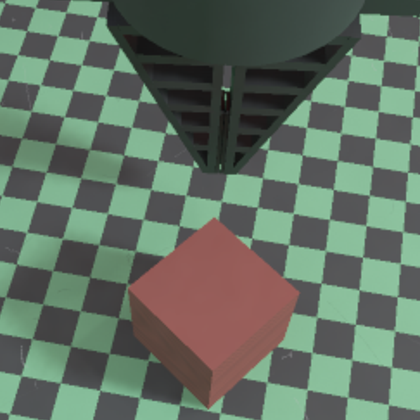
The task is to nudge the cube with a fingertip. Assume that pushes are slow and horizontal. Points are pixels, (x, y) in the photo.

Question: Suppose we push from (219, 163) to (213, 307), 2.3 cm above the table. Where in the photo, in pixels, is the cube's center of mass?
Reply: (211, 315)

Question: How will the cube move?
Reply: It slides along with almost no turn.
